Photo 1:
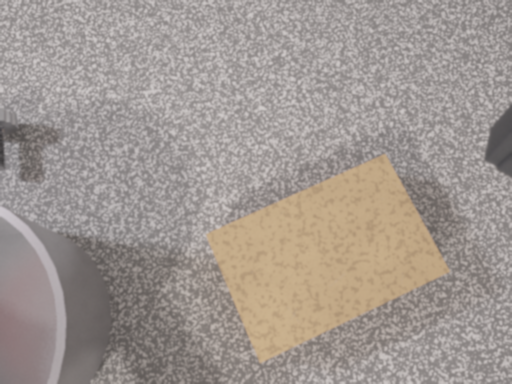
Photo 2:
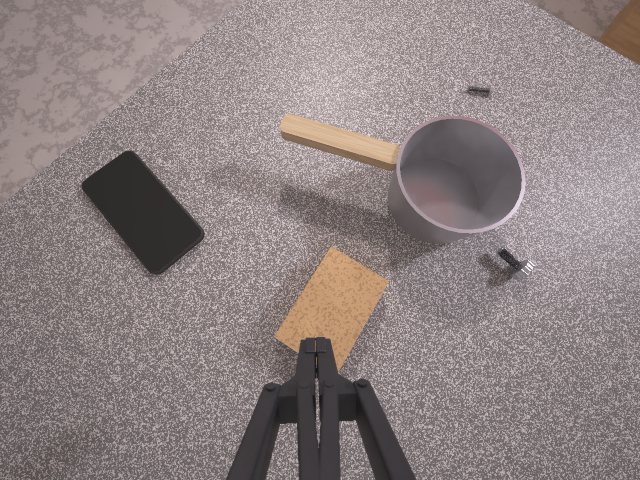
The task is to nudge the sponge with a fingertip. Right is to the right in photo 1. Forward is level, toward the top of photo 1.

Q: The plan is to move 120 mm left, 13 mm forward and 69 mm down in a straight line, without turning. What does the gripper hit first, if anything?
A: Nothing
